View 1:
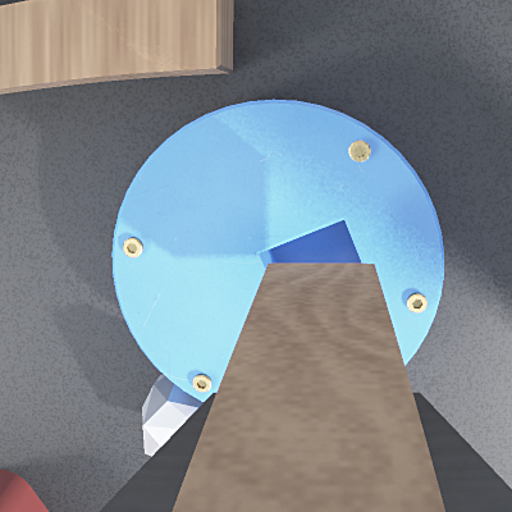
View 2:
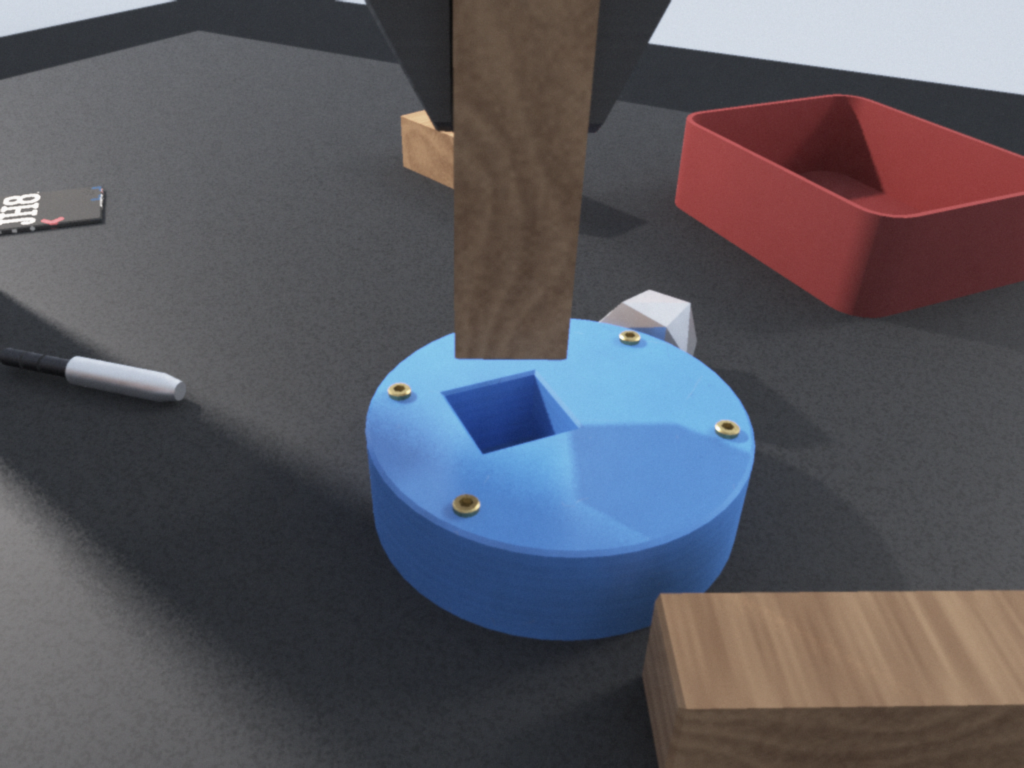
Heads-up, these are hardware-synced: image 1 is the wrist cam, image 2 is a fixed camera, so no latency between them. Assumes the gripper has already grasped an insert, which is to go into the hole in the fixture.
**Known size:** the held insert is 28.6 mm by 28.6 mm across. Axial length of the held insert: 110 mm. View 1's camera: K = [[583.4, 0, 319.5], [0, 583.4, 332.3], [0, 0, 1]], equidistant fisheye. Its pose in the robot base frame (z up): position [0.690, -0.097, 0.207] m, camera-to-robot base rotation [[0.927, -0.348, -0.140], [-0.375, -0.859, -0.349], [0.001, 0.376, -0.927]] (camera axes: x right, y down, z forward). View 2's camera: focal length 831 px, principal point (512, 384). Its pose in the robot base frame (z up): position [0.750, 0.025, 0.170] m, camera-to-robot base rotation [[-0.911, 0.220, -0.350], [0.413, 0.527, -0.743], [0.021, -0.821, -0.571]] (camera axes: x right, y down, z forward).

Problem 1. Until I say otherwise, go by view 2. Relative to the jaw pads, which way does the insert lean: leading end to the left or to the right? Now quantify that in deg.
1° left

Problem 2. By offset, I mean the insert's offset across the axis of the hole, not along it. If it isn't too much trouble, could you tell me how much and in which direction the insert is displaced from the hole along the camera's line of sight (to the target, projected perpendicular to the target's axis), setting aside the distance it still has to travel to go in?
2.4 mm away from the camera

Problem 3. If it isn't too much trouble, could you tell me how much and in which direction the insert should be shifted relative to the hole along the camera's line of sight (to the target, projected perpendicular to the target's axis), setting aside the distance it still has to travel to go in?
2.4 mm toward the camera

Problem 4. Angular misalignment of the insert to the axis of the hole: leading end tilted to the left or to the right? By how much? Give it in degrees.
1° left

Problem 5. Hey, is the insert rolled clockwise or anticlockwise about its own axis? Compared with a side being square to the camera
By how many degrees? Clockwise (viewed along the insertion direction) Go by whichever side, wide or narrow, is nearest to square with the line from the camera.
3° anticlockwise

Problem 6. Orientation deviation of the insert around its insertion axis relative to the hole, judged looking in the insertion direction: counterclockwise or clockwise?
clockwise

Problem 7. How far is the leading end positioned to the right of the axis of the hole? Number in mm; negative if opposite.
-0.9

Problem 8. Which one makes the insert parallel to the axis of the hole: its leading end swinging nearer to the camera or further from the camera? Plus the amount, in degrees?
1° nearer

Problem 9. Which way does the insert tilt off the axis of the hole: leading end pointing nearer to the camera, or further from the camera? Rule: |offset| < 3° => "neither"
neither
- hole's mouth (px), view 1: (318, 278)
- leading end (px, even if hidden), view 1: (321, 311)
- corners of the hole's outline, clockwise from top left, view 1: (258, 254), (344, 220), (377, 302), (294, 334)
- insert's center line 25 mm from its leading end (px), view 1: (319, 346)
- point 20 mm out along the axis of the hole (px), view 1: (318, 299)
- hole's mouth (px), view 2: (510, 409)
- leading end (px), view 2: (508, 332)
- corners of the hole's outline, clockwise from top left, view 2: (444, 393), (534, 371), (579, 425), (482, 451)
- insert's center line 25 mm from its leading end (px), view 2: (512, 248)
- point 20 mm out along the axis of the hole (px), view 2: (511, 349)
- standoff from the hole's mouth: 23.8 mm
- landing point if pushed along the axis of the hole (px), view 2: (507, 404)
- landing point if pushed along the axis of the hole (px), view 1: (321, 286)
